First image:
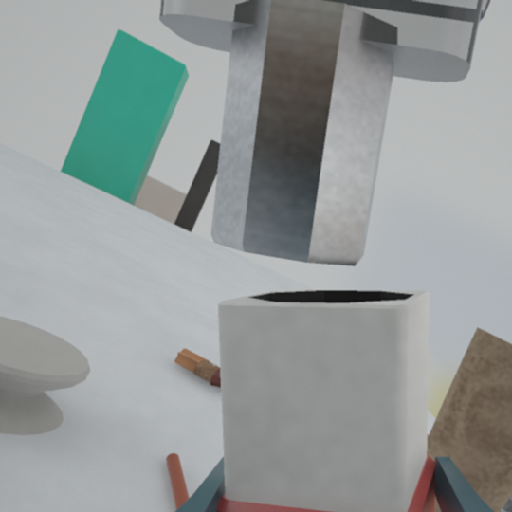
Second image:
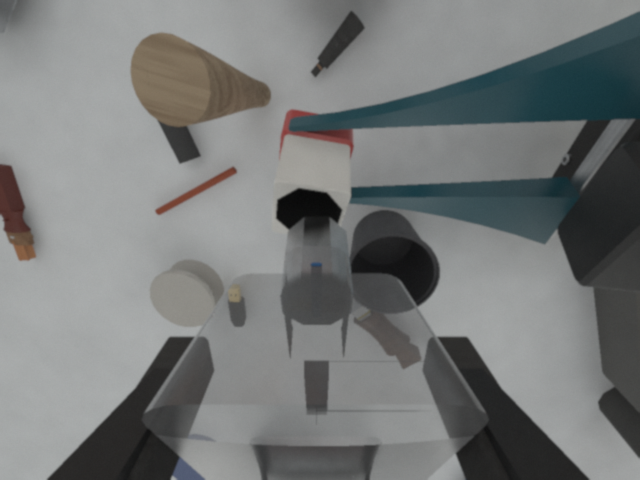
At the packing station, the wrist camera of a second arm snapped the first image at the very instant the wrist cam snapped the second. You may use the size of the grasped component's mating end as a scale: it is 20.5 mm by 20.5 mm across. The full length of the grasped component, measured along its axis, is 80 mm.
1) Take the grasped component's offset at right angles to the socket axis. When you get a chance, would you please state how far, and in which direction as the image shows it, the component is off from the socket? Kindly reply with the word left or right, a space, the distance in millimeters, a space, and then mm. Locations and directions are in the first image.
left 6.2 mm

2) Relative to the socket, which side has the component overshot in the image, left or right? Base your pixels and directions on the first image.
Left

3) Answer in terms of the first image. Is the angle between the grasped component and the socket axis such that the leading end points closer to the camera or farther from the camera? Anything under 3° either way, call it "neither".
Farther

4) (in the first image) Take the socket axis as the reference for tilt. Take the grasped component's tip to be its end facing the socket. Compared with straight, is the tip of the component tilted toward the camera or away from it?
The tip is tilted 4° away from the camera.

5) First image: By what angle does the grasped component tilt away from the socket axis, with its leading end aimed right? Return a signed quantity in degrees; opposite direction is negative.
-9

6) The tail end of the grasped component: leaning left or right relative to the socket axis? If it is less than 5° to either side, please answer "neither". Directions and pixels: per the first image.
Right

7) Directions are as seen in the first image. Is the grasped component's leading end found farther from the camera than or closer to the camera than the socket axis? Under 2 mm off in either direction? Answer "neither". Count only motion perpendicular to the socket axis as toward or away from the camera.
Closer

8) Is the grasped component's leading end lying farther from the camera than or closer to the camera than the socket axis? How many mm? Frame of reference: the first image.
2.6 mm closer

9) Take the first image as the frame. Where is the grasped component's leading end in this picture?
[289, 252]

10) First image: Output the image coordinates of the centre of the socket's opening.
[332, 295]

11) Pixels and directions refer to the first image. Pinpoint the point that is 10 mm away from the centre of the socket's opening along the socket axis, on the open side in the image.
[332, 227]

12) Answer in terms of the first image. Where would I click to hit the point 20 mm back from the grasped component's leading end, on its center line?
[309, 104]

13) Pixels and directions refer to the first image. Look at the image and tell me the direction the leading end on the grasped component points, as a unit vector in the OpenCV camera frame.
[-0.15, 0.96, 0.22]

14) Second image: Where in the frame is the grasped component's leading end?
[317, 238]

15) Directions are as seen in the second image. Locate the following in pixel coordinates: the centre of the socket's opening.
[308, 214]

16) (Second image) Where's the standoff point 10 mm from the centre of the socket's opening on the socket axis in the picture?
[306, 235]

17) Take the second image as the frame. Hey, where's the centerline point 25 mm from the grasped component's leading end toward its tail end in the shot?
[316, 291]

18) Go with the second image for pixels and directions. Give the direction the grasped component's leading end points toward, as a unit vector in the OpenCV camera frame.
[0.00, -0.67, 0.74]

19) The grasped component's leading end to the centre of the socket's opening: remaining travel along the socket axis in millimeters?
6.4 mm

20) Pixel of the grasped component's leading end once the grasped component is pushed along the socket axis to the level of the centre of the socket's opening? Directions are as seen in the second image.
[318, 225]

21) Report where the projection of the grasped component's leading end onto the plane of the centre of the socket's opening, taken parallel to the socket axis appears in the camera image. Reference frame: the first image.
[290, 297]

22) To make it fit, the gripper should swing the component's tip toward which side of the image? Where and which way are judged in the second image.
Right

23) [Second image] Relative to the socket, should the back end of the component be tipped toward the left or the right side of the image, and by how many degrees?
Toward the left side, 2 degrees
